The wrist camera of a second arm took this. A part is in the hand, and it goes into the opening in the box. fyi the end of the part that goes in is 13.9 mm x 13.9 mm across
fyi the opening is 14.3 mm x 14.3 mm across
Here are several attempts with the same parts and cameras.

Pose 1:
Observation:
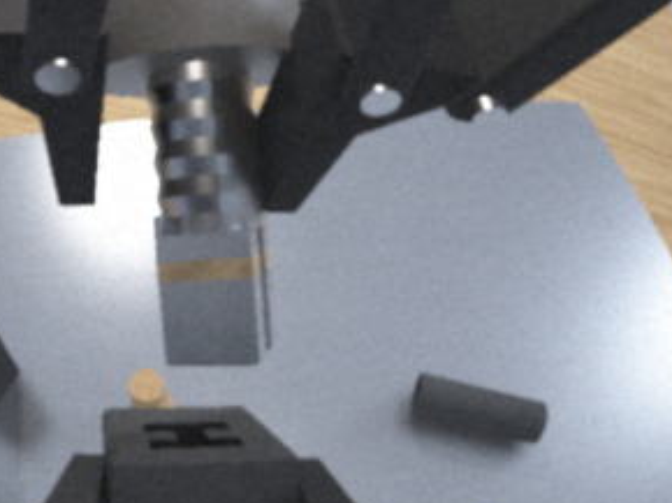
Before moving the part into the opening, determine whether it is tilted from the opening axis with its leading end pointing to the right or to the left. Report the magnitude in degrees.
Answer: 6° right
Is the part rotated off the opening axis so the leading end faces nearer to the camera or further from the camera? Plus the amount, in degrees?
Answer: 4° further
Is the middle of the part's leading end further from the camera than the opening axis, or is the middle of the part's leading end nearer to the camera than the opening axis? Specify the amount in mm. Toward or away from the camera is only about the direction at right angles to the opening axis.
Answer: 0.8 mm nearer
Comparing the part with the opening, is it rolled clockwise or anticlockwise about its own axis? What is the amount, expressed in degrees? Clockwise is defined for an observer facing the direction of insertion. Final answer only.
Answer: 28° clockwise
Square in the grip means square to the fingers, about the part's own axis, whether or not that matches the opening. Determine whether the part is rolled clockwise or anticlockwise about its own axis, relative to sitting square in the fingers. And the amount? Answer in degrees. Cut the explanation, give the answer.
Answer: 27° clockwise
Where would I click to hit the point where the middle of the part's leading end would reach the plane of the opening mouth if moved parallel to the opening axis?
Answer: (222, 436)
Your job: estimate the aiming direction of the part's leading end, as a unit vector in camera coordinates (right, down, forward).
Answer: [0.09, 0.99, 0.12]
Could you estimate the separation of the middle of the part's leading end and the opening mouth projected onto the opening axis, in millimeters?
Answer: 13.0

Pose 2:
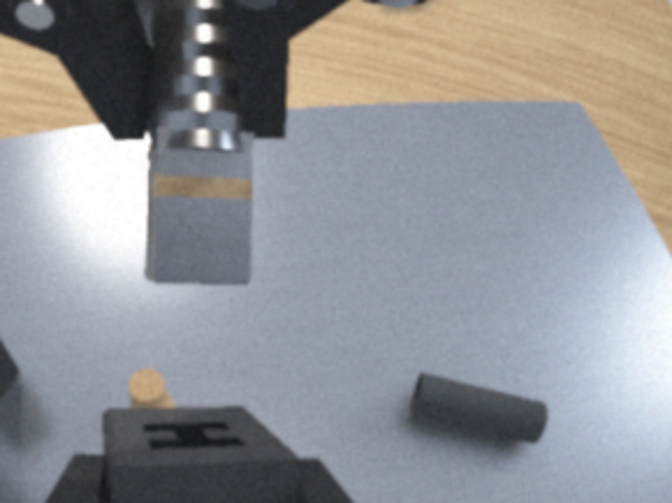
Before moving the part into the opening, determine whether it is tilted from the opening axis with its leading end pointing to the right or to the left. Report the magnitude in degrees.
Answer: 0°
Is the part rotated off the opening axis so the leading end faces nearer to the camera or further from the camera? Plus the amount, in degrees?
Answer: 0°
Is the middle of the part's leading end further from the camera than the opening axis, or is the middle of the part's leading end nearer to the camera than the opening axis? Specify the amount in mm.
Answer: 0.1 mm nearer
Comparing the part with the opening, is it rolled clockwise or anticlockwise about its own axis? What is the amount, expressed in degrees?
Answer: 0°
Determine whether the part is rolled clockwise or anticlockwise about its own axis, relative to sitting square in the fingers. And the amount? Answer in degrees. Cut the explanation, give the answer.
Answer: 23° anticlockwise
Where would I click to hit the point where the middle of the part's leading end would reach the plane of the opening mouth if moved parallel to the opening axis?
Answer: (191, 434)
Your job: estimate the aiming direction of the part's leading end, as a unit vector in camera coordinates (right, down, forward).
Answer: [-0.02, 1.00, 0.04]
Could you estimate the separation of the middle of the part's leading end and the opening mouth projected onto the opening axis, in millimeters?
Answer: 23.9

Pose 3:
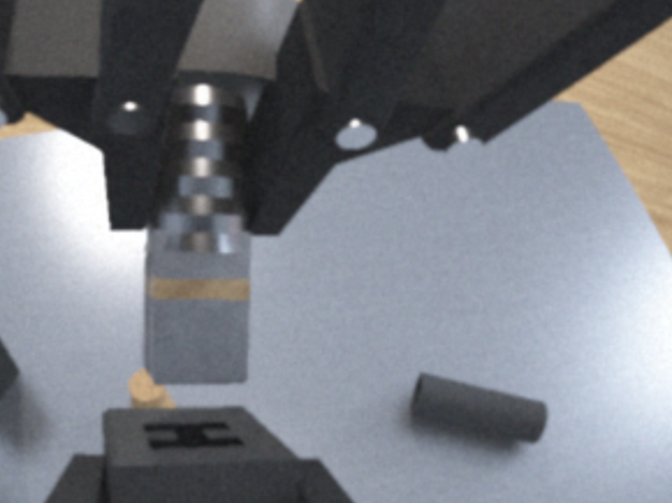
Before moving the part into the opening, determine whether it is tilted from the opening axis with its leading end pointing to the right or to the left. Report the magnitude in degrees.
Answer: 0°
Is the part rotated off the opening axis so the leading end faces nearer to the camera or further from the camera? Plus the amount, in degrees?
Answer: 0°
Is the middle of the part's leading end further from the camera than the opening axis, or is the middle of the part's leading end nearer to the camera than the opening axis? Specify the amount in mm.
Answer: 0.0 mm
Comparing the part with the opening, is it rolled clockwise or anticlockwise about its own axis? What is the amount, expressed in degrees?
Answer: 0°
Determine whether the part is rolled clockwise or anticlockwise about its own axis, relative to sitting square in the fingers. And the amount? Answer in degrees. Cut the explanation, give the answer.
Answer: 0°
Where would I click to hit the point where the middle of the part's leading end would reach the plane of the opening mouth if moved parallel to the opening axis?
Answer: (190, 434)
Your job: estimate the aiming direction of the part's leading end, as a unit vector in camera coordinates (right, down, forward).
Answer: [-0.02, 1.00, 0.05]
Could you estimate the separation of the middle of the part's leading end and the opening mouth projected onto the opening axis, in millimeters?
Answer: 9.4

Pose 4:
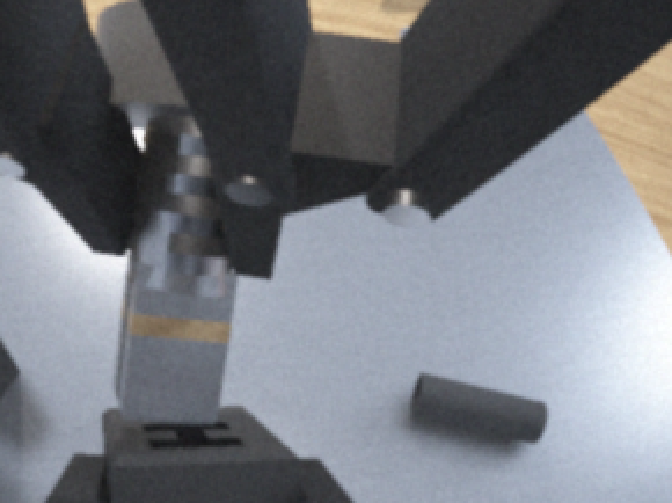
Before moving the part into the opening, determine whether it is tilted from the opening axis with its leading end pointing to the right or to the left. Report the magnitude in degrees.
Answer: 6° left
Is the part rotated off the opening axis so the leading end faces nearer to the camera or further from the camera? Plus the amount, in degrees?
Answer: 4° further
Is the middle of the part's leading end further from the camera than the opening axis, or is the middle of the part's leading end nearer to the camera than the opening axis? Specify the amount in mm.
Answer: 2.0 mm nearer
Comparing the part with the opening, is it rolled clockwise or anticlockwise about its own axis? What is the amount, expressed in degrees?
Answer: 2° anticlockwise
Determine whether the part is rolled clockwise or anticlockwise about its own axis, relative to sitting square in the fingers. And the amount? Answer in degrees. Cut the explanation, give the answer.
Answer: 25° anticlockwise
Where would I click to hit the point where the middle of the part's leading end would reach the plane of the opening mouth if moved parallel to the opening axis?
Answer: (161, 437)
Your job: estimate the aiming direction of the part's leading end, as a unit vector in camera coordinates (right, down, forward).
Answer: [-0.13, 0.98, 0.12]
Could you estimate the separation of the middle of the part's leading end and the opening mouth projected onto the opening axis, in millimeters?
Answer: 4.8

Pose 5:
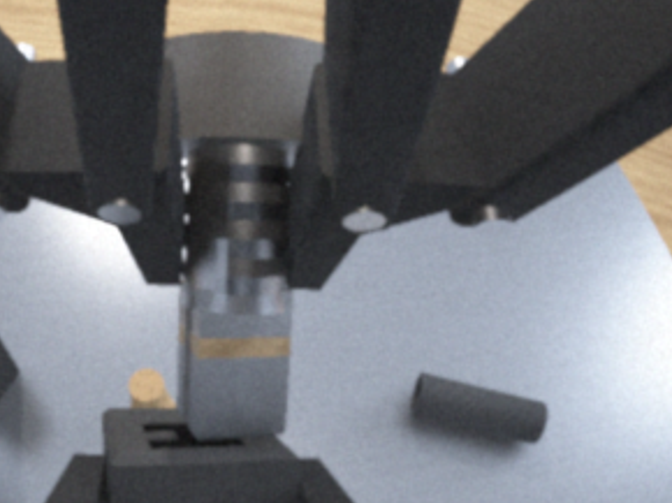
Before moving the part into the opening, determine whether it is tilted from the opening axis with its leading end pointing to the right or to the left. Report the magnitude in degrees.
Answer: 0°
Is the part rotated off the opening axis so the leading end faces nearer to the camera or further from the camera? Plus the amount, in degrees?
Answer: 3° further
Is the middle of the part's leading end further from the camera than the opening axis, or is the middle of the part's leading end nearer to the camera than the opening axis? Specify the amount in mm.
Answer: 1.5 mm further
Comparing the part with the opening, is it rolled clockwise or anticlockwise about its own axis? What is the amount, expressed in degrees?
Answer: 3° anticlockwise
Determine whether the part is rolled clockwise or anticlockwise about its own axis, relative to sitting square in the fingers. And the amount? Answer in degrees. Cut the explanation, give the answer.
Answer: 16° anticlockwise
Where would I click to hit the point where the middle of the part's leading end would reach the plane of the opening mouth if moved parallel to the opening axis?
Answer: (228, 432)
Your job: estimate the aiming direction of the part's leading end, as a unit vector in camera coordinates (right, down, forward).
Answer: [-0.02, 0.99, 0.11]
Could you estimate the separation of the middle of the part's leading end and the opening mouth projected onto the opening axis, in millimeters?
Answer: 1.5

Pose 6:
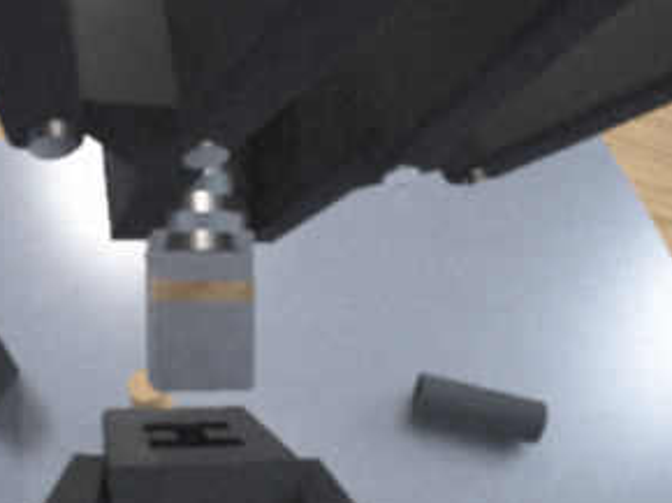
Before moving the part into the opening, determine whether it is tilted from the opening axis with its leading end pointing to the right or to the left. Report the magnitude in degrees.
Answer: 2° right
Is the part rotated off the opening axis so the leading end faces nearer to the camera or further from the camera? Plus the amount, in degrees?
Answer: 6° nearer
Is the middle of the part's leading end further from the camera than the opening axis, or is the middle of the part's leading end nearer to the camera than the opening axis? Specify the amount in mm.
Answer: 4.9 mm nearer
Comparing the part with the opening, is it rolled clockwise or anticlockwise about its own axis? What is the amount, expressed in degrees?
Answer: 1° clockwise
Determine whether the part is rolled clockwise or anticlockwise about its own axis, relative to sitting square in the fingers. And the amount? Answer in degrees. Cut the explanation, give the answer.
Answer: 15° clockwise
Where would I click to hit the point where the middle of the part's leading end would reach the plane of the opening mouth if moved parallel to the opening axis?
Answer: (195, 443)
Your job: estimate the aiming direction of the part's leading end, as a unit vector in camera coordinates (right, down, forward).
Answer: [0.01, 1.00, -0.05]
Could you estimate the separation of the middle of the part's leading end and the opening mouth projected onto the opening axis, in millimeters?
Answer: 8.8

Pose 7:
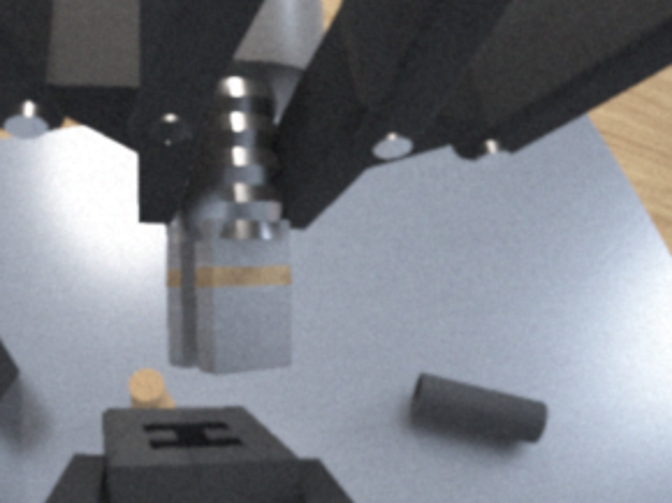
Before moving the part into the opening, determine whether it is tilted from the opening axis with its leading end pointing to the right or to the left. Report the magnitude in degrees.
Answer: 3° right
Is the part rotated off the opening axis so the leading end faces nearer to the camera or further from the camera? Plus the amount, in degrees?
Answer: 2° nearer
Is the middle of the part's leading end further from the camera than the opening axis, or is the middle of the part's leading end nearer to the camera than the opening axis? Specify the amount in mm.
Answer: 0.5 mm further
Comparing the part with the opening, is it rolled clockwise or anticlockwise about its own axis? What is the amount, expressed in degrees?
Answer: 20° anticlockwise
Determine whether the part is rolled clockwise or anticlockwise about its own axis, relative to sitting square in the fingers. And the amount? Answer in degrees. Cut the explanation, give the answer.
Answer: 20° anticlockwise
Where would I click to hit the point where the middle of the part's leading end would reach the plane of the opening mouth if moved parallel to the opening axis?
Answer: (227, 434)
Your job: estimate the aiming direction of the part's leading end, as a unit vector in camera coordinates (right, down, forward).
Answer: [0.02, 1.00, 0.01]
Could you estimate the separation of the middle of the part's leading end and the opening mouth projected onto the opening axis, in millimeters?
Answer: 11.0

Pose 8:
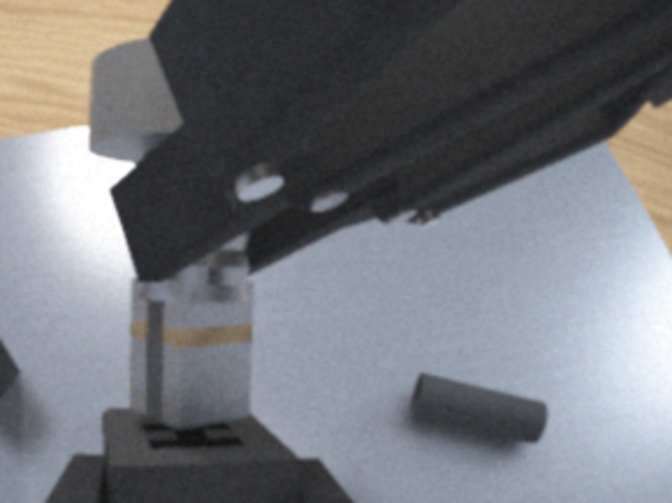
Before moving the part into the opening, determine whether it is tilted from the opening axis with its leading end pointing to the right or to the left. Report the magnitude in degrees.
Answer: 0°
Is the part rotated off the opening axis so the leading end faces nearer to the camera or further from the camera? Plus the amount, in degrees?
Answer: 0°
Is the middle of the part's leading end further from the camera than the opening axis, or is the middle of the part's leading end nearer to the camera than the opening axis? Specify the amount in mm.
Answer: 4.2 mm further
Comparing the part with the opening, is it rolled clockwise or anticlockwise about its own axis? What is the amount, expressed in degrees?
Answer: 28° anticlockwise
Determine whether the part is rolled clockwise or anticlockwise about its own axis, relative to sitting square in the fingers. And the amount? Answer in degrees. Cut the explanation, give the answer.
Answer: 14° clockwise
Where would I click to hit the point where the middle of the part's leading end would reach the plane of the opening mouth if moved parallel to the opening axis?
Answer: (188, 427)
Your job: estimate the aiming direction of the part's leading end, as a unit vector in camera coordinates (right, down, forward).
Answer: [-0.02, 1.00, 0.05]
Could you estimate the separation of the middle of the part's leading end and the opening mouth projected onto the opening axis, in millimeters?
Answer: 2.1
